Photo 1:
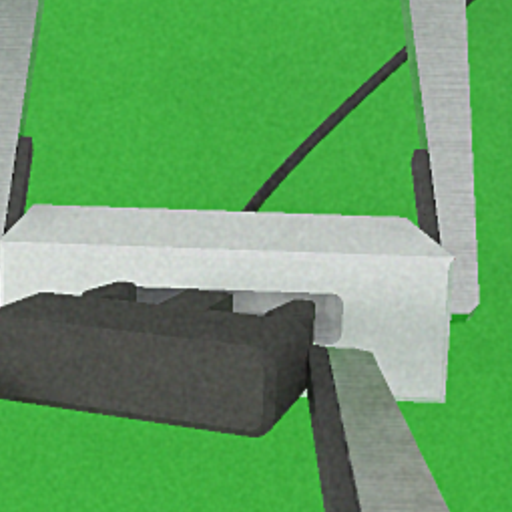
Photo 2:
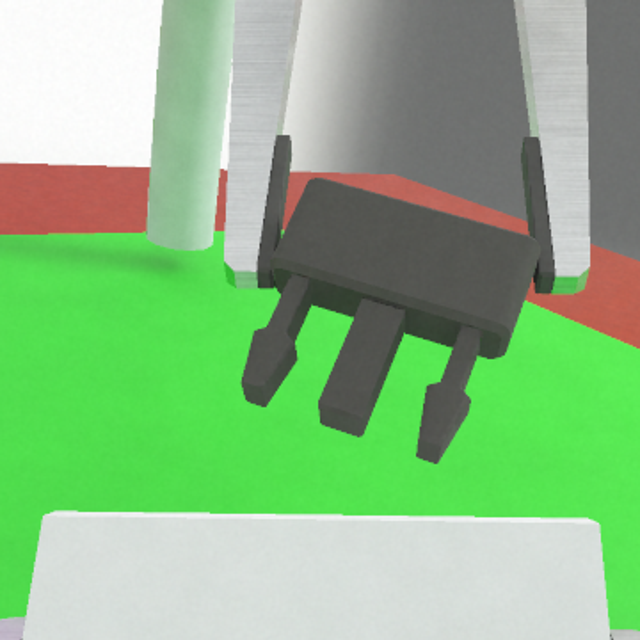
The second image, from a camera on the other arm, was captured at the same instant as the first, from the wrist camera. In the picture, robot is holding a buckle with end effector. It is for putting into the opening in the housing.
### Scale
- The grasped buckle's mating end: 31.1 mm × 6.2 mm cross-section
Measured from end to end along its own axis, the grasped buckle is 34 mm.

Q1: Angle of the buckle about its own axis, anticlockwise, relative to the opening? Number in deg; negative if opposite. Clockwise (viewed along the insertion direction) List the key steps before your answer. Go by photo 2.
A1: Across its leading end, its midline runs from [243, 391] to [439, 455]
Matched to the opening, that would run from [243, 391] to [439, 455]
So it's rolled about 0°
Answer: 0

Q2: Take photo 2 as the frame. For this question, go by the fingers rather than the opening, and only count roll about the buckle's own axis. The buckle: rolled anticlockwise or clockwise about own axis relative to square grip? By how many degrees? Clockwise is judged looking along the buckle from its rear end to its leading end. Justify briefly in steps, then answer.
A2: Across its leading end, its midline runs from [243, 391] to [439, 455]
Square in the fingers, that would run from [243, 391] to [439, 455]
So it's rolled about 0°
Answer: 0 degrees

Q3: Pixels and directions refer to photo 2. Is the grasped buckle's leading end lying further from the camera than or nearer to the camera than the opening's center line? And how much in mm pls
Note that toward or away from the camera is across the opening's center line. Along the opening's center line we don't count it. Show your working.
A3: Photo 2: leading end at [339, 422], opening at [310, 539]
Photo 1: leading end at [211, 313], opening at [232, 315]
Let g be the gap along the axis, d the offset away from photo 2's camera, and s the offset to the right in photo 2
s ≈ 3.3 mm
In photo 2 it looks 15.7 mm out along the axis: 0.94 g - 0.35 d + 0.01 s = 15.7
In photo 1 it looks -0.7 mm out along the axis: 0.26 g + 0.96 d - 0.13 s = -0.7
Solving: g = 15.0 mm, d = -4.4 mm
Answer: nearer, 4.4 mm

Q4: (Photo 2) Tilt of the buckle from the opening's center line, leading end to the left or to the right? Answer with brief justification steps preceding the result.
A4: Leading end at [339, 422]
30 mm back along its center line: [413, 245]
If it were straight, that would be at [344, 241]
The difference has a component of 67.7 px to the right
At about 6.89 px/mm, that's 67.7 / 6.89 = 9.8 mm
Its rear end leans asin(9.8 / 30) = 19° that way, so its leading end points to the left
Answer: left

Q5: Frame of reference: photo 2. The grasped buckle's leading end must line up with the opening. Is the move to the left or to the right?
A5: left

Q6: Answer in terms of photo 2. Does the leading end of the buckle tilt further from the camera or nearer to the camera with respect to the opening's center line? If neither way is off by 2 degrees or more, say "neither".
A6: further

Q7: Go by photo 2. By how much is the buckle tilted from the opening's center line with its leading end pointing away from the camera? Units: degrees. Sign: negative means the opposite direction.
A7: 4
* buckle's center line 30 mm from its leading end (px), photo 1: [124, 365]
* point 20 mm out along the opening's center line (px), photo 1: [238, 355]
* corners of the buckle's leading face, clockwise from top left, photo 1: [115, 280], [315, 301], [313, 348], [114, 324]
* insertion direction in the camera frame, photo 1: [0.03, -0.13, 0.99]
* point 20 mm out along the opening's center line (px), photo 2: [315, 405]
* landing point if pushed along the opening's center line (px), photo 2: [336, 528]
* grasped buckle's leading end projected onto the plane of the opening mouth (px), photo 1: [209, 287]
